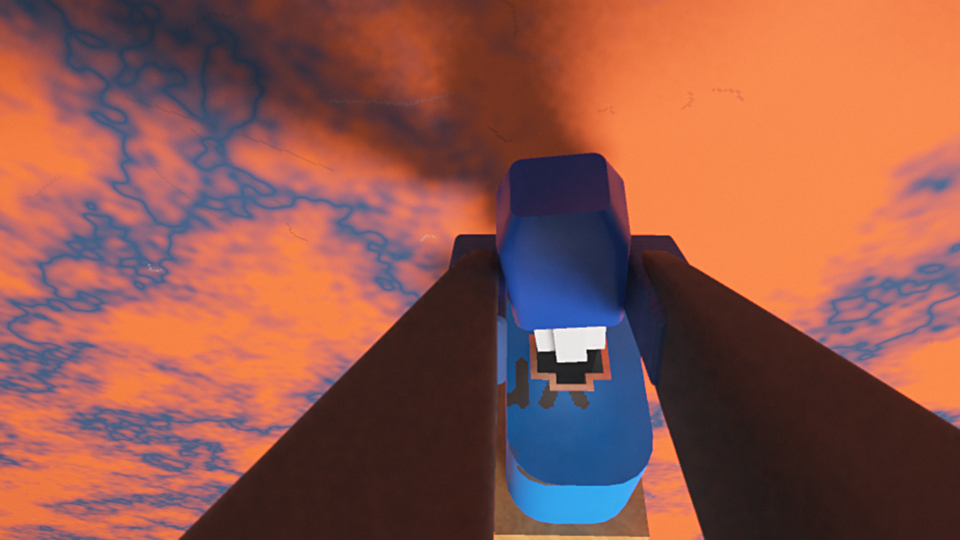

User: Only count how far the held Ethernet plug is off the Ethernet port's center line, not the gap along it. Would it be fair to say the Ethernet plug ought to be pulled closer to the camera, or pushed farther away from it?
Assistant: pulled
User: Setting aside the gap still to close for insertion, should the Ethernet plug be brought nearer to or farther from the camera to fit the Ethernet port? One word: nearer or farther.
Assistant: nearer
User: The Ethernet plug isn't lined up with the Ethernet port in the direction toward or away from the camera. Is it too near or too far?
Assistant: Too far
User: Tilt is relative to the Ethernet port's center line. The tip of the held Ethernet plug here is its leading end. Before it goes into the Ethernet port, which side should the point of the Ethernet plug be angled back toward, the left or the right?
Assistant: It should be angled back toward the left.
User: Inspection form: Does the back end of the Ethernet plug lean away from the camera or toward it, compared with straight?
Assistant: The back end leans 8° toward the camera.
